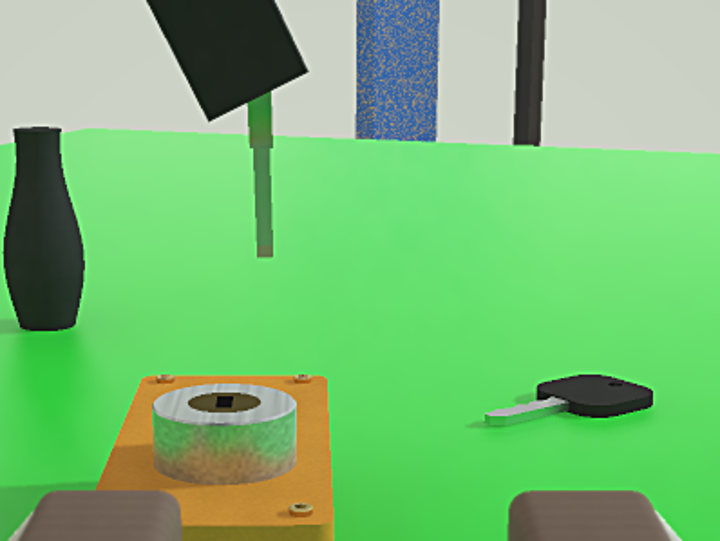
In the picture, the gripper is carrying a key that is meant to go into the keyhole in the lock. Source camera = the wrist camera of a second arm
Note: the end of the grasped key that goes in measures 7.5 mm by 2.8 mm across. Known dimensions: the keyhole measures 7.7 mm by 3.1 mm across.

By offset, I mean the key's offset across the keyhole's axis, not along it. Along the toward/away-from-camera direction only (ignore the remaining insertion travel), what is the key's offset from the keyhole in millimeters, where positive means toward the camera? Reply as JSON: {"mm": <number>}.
{"mm": 10.6}
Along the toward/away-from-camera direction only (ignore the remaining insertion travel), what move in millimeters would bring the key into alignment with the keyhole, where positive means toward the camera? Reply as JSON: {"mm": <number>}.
{"mm": -10.6}
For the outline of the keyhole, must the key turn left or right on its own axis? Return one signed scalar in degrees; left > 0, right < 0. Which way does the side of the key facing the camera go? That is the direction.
2
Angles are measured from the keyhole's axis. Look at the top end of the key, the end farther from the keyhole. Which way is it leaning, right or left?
Left
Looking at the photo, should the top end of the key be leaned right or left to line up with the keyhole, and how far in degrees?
Right, 2°
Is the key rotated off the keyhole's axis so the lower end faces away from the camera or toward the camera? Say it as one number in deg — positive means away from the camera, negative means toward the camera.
8
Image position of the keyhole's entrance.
(224, 402)
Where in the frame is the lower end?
(265, 255)
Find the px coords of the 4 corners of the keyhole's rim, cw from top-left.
(217, 396), (233, 396), (231, 408), (214, 408)
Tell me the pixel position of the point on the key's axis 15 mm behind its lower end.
(262, 169)
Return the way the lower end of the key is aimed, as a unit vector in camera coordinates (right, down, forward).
[0.01, 0.91, 0.41]
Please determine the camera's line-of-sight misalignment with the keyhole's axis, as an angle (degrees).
74
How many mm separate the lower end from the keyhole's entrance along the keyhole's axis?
29.2 mm
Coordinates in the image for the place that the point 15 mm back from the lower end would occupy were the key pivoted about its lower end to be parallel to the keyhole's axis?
(264, 167)
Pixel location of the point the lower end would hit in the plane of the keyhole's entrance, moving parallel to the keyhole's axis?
(267, 418)
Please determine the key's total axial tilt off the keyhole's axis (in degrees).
8
